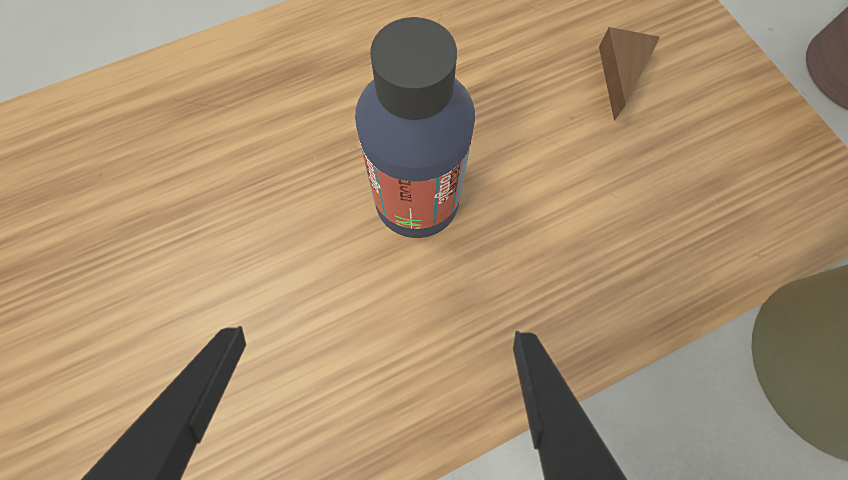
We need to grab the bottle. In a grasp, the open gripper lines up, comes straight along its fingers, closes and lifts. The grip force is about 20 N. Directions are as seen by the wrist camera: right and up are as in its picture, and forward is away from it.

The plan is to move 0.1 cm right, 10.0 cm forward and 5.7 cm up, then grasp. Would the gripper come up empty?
No.

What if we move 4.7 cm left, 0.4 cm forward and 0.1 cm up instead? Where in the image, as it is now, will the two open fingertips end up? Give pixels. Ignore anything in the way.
(52, 327) and (313, 331)

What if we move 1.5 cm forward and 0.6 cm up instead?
(266, 301) and (503, 305)

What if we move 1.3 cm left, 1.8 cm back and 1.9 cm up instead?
(143, 254) and (466, 259)

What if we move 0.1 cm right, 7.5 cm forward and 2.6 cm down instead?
(321, 362) and (480, 364)

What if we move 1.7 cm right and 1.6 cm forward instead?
(332, 322) and (566, 326)

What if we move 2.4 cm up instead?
(244, 230) and (514, 234)

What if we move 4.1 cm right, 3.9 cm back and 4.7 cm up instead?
(421, 69) and (844, 76)

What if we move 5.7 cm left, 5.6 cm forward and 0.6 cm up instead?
(144, 285) and (321, 288)
